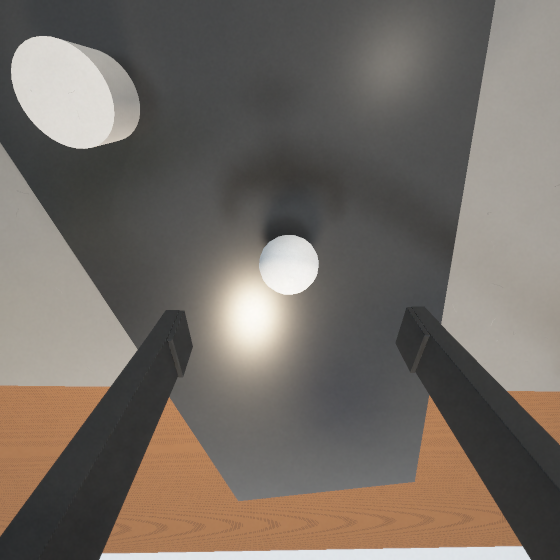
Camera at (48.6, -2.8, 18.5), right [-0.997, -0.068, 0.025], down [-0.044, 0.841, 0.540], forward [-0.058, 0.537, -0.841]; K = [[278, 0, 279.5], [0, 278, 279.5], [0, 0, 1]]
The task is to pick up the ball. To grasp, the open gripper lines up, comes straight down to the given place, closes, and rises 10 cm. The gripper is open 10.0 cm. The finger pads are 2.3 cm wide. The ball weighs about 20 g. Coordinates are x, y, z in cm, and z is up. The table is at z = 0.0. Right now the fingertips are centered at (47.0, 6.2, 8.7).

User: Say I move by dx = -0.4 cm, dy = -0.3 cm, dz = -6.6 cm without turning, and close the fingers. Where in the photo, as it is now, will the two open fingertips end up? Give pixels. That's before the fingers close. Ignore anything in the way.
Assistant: (219, 257) and (369, 255)

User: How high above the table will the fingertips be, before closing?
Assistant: 2.0 cm

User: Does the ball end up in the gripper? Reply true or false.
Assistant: true
